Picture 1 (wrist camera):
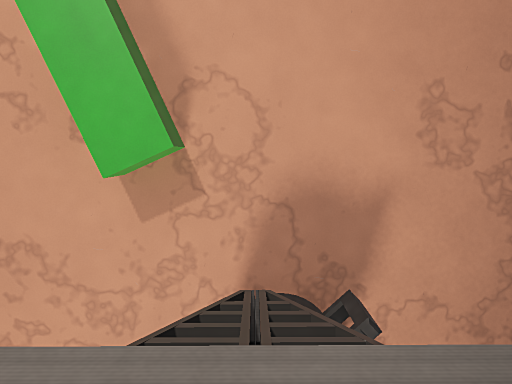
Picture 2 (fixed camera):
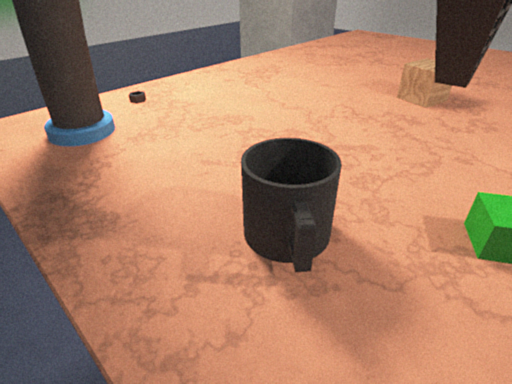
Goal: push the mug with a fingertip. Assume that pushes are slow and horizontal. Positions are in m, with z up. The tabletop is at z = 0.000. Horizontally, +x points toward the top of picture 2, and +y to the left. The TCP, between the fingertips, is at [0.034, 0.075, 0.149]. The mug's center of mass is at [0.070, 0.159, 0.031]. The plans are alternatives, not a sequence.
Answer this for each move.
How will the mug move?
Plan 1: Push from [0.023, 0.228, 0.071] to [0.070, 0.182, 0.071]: It slides, and turns clockwise by about 10° (seen from above).
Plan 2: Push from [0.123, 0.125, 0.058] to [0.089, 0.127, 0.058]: It slides, and turns clockwise by about 15° (seen from above).
